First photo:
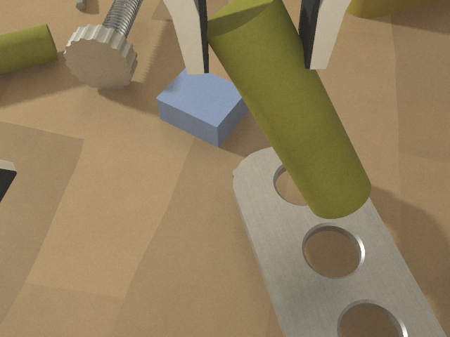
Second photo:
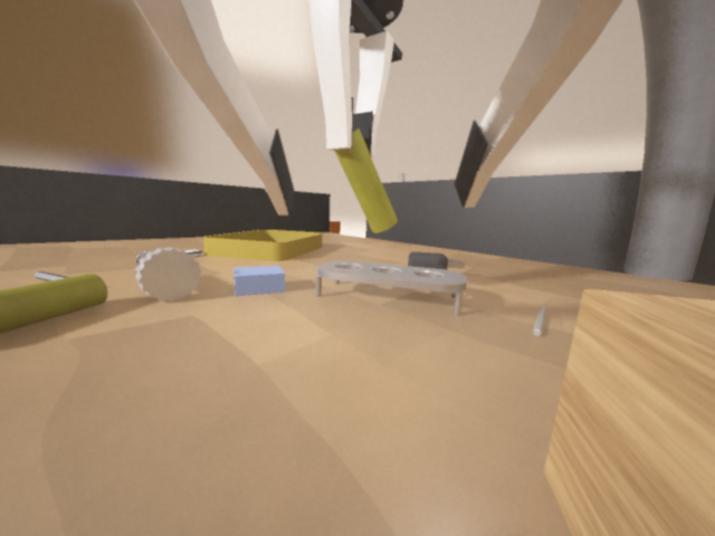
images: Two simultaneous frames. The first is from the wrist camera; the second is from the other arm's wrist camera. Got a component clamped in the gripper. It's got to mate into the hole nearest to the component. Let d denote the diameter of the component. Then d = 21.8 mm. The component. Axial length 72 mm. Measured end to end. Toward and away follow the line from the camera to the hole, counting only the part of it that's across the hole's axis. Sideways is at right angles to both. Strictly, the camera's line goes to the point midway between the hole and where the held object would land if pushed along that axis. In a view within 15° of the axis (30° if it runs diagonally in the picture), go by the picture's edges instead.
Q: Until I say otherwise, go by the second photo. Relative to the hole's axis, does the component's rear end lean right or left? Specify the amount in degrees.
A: left, 26 degrees
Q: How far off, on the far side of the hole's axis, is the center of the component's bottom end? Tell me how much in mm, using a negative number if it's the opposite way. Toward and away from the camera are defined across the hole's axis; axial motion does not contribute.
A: -2
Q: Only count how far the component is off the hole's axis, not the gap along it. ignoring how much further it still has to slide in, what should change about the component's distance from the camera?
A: make it farther
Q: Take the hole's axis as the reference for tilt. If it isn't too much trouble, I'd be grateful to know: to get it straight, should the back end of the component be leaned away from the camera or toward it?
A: Away
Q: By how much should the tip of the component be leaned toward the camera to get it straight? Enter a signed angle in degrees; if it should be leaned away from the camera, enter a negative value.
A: 20°
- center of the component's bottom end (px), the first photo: (339, 194)
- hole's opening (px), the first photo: (333, 249)
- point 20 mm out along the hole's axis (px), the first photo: (341, 225)
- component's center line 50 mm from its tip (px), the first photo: (275, 77)
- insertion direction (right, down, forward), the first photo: [0.03, 0.58, 0.81]
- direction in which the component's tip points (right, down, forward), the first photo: [0.49, 0.69, 0.53]
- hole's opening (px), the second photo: (386, 269)
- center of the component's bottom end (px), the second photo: (384, 225)
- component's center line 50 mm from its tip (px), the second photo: (358, 166)
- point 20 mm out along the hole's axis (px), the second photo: (388, 246)
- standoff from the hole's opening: 37 mm
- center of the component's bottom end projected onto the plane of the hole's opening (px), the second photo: (382, 269)
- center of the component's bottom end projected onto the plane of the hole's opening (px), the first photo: (324, 243)
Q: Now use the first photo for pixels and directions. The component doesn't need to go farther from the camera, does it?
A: No, it doesn't.
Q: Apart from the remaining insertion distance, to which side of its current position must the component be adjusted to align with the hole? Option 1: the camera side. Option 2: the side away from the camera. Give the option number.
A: 1
